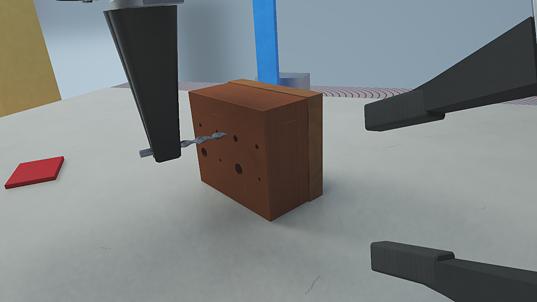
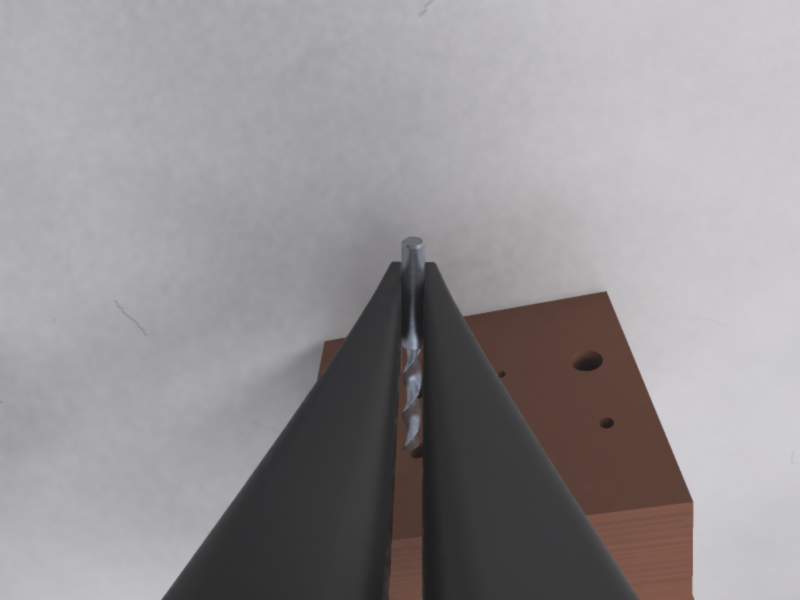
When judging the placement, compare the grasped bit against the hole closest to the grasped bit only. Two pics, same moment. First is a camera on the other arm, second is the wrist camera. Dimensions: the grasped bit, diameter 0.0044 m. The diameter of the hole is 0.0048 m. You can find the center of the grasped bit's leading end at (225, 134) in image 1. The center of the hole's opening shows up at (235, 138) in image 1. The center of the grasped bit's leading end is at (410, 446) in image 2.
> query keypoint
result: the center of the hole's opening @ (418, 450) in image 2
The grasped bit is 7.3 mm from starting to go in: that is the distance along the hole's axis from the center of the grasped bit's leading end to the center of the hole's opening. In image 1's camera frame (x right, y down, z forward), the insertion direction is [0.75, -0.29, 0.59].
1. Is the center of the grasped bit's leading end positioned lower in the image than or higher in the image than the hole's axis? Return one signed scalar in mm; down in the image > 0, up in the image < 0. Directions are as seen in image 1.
-4.8
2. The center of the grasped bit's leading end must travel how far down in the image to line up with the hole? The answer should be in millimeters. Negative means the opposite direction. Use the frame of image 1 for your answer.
+4.8
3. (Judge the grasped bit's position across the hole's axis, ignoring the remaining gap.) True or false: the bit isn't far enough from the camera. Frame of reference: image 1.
True
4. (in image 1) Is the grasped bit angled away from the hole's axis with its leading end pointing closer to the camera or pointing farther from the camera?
Closer
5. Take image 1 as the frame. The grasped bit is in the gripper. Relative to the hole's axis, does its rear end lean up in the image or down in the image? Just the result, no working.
Up
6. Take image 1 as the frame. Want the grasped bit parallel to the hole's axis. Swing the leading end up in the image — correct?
Yes
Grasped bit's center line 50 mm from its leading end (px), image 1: (146, 152)
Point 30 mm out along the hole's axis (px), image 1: (195, 151)
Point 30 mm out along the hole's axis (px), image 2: (387, 357)
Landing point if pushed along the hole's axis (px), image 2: (417, 467)
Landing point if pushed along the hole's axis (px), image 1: (234, 131)
